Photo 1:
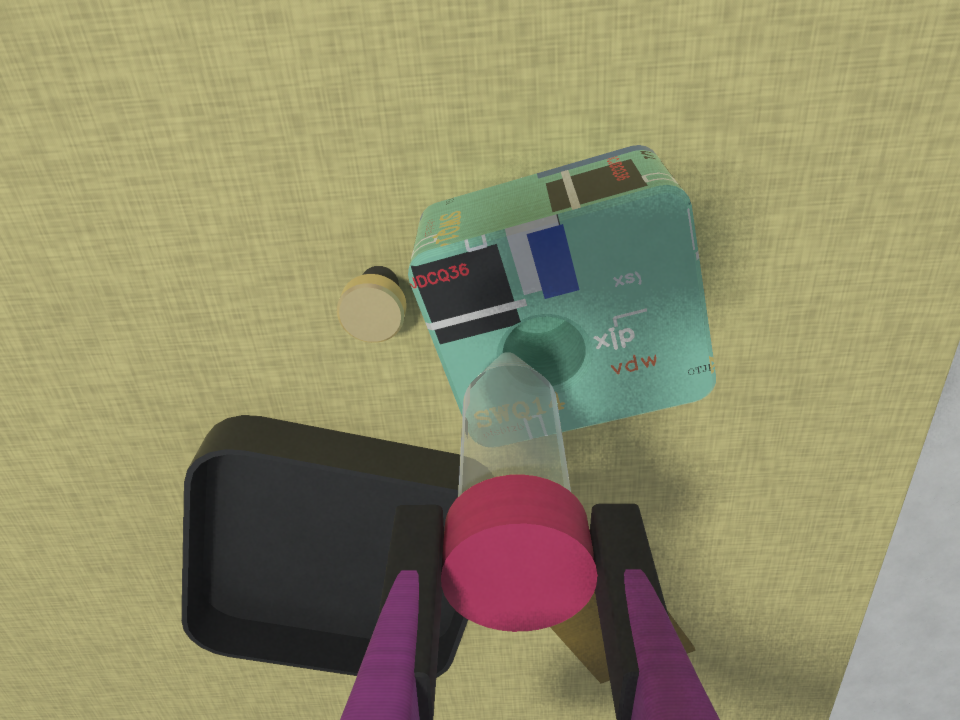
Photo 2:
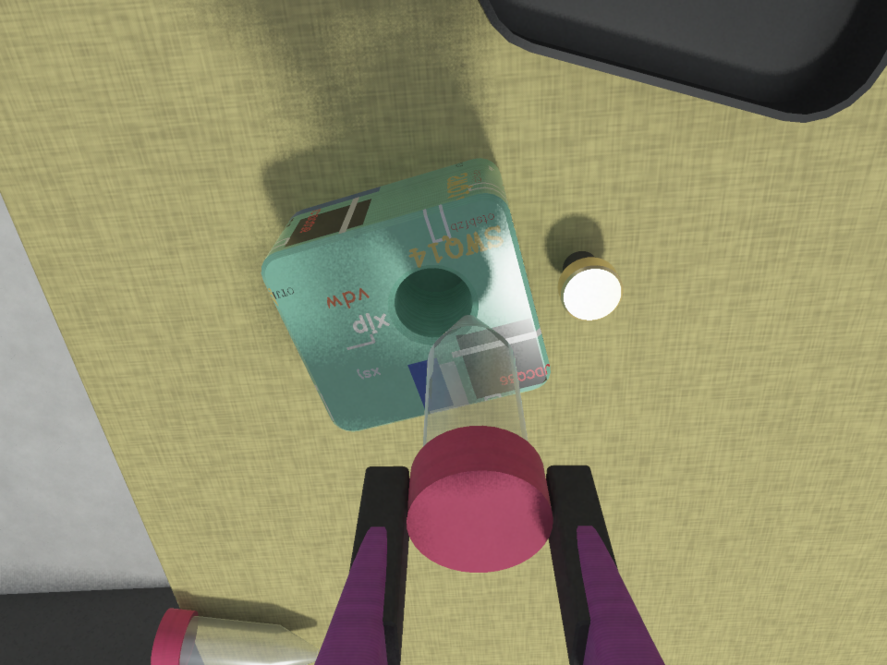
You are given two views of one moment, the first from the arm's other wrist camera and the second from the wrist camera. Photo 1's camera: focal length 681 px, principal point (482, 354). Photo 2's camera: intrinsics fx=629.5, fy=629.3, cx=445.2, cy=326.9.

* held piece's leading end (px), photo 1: (507, 361)
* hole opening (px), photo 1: (544, 356)
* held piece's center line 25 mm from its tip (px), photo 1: (510, 409)
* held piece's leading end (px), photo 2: (469, 323)
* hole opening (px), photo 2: (433, 306)
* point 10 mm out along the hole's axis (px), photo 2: (432, 321)
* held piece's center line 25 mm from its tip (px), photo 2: (471, 367)
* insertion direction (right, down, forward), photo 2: [0.01, -0.49, 0.87]
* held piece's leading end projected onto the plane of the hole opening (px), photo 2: (468, 313)
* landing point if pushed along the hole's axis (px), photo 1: (507, 349)
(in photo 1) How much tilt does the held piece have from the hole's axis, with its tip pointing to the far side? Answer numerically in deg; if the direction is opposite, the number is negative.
+1.2
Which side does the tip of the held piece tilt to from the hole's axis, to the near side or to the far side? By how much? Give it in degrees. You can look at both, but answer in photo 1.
1.2 degrees to the far side
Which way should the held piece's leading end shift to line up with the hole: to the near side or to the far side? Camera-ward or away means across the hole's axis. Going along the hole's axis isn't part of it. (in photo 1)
far side
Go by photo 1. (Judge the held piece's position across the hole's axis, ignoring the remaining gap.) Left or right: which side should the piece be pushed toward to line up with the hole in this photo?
right
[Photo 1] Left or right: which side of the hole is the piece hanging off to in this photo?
left
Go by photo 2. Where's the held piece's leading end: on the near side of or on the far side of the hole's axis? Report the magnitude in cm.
0.26 cm to the far side
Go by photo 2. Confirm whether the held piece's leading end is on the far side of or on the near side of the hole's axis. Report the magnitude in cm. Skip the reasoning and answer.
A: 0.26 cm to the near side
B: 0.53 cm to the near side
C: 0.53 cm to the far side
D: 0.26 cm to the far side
D
